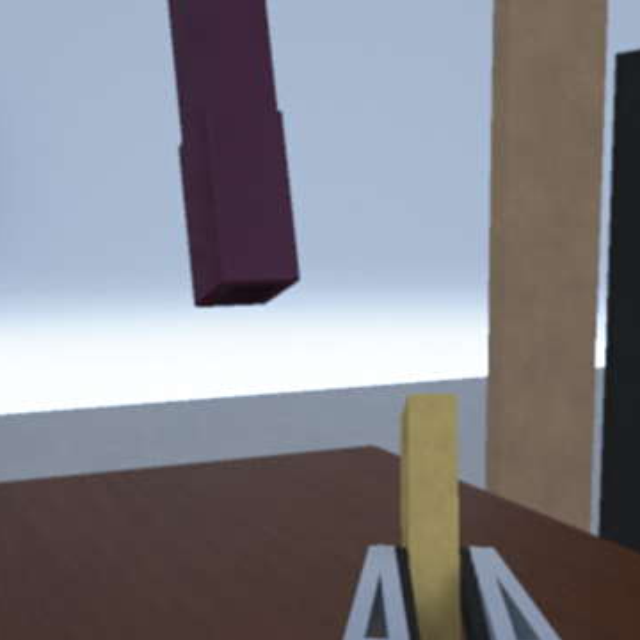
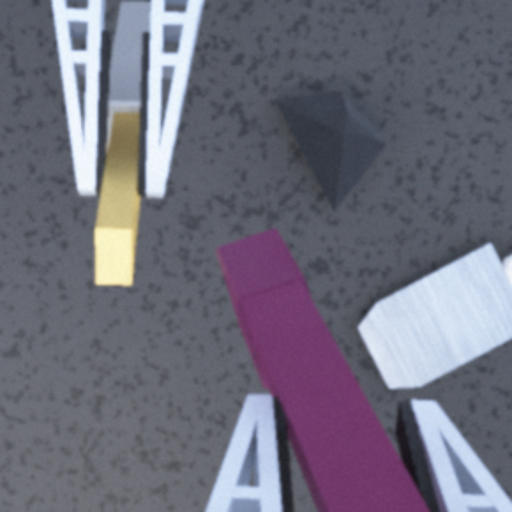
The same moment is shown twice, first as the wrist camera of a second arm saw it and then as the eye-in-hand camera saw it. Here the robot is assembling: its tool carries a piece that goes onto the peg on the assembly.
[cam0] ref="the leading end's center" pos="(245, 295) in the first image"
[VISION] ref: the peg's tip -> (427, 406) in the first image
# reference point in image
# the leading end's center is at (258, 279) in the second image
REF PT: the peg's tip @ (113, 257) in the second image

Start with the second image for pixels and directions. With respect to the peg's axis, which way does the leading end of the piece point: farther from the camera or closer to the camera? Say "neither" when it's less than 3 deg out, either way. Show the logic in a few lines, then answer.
Leading end at (258, 279)
50 mm back along its center line: (332, 438)
If it were straight, that would be at (273, 504)
The difference has a component of 61.4 px closer to the camera
At about 6.58 px/mm, that's 61.4 / 6.58 = 9.3 mm
Its rear end leans asin(9.3 / 50) = 11° that way, so its leading end points farther from the camera
Answer: farther
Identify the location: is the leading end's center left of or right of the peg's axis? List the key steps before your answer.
Leading end at (258, 279), peg at (113, 257)
Gap along the axis ≈ 12.6 mm
Pushed straight on, it lands at (255, 238)
Its miss has a component of 141.3 px right
Scale that way ≈ 6.18 px/mm
Offset = 141.3 / 6.18 = 22.9 mm
Answer: right
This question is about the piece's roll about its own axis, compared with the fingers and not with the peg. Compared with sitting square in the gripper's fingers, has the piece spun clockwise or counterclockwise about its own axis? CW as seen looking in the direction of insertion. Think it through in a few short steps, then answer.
Across its leading end, its midline runs from (227, 289) to (289, 269)
Square in the fingers, that would run from (226, 280) to (290, 278)
So it's rolled about 19° counterclockwise
Answer: counterclockwise
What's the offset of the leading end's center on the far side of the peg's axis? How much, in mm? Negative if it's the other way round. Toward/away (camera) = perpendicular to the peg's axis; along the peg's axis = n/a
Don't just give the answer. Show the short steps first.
The second image: leading end at (258, 279), peg at (113, 257)
The first image: leading end at (245, 295), peg at (427, 406)
Let g be the gap along the axis, d the offset away from the second image's camera, and s the offset to the right in the second image
s ≈ 22.9 mm
In the second image it looks 0.6 mm out along the axis: 0.52 g + 0.85 d - 0.1 s = 0.6
In the first image it looks 14.0 mm out along the axis: 0.96 g - 0.28 d + 0.03 s = 14.0
Solving: g = 12.6 mm, d = -4.3 mm
Answer: -4.3
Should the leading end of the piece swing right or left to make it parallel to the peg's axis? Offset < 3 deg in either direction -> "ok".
right
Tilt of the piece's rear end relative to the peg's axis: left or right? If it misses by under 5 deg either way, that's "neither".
right
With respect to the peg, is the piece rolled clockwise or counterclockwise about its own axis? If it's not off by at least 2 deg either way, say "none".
counterclockwise
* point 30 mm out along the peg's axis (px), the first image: (425, 185)
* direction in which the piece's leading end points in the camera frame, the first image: [0.11, 0.99, -0.07]
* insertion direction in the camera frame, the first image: [-0.02, 0.97, -0.26]
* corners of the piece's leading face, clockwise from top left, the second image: (214, 247), (276, 226), (301, 310), (240, 330)
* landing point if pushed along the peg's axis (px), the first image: (242, 392)
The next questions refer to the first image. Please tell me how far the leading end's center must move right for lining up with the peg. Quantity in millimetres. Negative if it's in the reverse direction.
22.7
